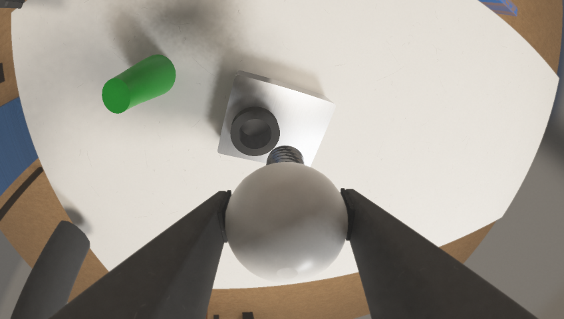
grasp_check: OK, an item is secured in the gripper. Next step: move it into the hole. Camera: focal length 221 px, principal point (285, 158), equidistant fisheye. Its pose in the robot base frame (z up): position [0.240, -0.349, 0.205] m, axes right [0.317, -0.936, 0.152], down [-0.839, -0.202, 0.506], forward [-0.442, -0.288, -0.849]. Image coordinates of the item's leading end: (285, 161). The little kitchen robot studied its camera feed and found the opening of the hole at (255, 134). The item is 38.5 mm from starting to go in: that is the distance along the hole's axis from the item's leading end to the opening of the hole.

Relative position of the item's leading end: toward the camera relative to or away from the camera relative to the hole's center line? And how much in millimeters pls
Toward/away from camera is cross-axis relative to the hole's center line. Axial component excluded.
Away, 6.8 mm
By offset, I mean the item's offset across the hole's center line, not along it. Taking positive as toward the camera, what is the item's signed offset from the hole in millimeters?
-6.8 mm
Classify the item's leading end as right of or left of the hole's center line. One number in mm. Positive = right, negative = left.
+18.3
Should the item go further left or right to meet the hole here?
left
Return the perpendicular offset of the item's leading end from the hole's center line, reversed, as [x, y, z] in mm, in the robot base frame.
[-2.1, 19.4, 0.0]
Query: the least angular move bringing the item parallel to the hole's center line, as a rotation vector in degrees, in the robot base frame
[9, 0, 0]
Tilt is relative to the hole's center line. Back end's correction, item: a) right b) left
a
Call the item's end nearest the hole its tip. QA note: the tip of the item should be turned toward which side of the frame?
Left
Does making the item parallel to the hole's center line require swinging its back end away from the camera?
Yes
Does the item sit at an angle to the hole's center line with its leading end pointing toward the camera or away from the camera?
Away
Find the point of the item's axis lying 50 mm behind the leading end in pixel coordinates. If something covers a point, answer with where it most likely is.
(286, 210)
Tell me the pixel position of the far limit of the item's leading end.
(287, 175)
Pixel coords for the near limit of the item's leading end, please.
(283, 145)
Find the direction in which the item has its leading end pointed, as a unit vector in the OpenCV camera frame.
[-0.01, -0.47, 0.88]
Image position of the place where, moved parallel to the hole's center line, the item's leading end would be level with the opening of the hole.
(278, 137)
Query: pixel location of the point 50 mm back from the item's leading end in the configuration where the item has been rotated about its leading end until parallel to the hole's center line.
(300, 212)
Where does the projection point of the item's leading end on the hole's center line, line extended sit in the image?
(257, 158)
